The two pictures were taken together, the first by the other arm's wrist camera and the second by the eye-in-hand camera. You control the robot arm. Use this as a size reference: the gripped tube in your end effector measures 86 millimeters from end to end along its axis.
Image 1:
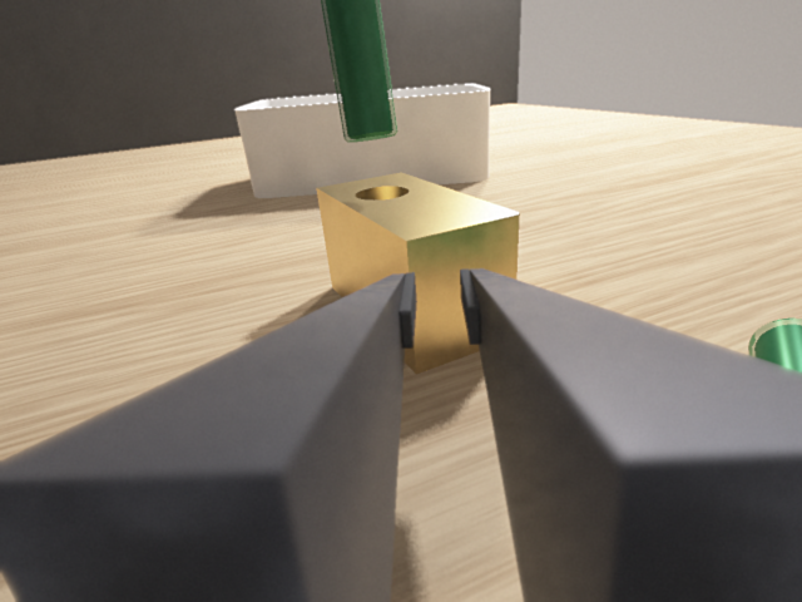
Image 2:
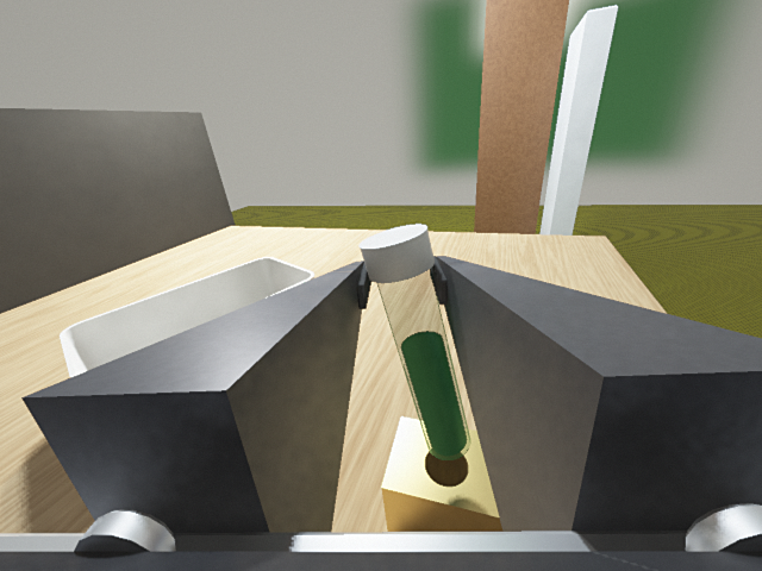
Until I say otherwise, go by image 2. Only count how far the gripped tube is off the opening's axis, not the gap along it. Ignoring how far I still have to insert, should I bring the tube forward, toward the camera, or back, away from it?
I should bring it back.
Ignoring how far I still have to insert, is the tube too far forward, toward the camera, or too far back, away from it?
It's too far forward.
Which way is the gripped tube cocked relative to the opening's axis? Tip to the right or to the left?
Right
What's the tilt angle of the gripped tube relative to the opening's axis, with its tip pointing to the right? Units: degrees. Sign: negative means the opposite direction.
12
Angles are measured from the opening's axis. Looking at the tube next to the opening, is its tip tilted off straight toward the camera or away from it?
Its tip is tilted off toward the camera.
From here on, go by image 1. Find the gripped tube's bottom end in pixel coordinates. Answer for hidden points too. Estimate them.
x=371, y=138
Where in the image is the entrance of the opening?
x=382, y=192
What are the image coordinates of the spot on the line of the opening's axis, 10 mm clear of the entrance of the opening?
x=379, y=162
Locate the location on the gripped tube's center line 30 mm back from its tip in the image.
x=355, y=33
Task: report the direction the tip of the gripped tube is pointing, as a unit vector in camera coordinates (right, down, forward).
[0.14, 0.95, 0.29]
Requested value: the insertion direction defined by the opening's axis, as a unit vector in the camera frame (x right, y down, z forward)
[0.07, 0.88, 0.47]
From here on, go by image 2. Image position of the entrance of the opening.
x=446, y=464
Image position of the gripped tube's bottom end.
x=448, y=442
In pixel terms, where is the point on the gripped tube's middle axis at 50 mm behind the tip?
x=419, y=336
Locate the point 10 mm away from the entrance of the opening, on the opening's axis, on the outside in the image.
x=446, y=449
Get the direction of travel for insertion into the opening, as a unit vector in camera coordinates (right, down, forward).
[0.08, 0.89, 0.45]
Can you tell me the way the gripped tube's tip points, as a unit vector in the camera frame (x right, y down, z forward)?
[0.27, 0.89, 0.35]
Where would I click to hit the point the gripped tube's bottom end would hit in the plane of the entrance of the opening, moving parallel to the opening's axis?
x=448, y=470
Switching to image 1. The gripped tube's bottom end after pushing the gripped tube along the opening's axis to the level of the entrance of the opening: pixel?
x=377, y=194
